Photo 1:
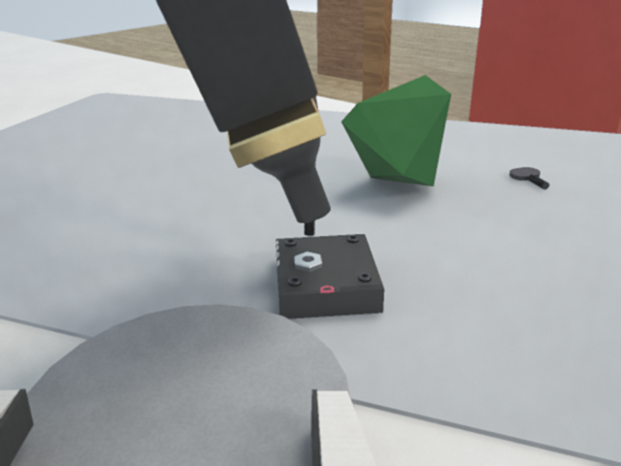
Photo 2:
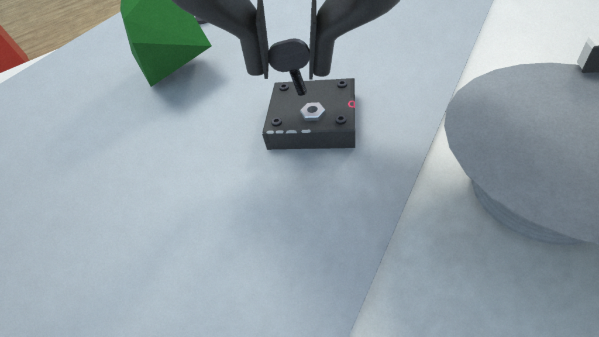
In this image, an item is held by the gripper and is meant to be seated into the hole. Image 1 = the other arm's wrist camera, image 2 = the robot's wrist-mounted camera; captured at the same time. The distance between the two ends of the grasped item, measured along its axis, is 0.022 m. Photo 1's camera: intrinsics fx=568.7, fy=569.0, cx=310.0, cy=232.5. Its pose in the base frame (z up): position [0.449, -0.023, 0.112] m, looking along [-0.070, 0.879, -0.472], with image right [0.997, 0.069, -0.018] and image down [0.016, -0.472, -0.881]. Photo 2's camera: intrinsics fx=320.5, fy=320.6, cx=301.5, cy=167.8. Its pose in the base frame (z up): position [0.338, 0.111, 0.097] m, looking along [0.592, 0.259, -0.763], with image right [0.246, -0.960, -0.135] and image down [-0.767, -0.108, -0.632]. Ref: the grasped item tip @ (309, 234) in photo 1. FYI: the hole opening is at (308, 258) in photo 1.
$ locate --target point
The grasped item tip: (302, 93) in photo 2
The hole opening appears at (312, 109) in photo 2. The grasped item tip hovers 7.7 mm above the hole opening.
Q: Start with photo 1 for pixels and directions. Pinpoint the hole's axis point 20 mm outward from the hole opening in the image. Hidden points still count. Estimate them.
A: (306, 205)

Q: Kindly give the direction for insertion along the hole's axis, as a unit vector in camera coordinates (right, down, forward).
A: [0.02, 0.88, 0.47]

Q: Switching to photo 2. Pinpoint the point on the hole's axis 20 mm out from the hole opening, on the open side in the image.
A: (306, 66)

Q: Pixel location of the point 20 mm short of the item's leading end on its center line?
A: (285, 46)

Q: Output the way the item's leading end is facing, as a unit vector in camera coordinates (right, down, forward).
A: [0.30, 0.65, 0.70]

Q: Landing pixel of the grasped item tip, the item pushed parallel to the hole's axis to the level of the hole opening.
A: (305, 108)

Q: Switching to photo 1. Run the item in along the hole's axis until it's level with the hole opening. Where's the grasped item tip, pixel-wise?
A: (309, 254)

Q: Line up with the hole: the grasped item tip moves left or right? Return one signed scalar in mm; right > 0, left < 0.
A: -0.6

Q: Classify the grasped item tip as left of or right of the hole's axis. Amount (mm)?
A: right, 0.6 mm

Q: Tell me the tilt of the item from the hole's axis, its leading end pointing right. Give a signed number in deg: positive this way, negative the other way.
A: -1.6

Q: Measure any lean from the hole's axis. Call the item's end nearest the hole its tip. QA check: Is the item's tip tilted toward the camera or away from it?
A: The tip is tilted 10.2° toward the camera.

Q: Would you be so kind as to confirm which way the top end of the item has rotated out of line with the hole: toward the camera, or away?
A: Away

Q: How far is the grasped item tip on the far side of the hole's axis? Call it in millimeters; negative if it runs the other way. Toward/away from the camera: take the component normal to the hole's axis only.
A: 3.2

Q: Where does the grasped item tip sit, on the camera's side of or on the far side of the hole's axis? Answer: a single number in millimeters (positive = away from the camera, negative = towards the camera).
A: 3.2
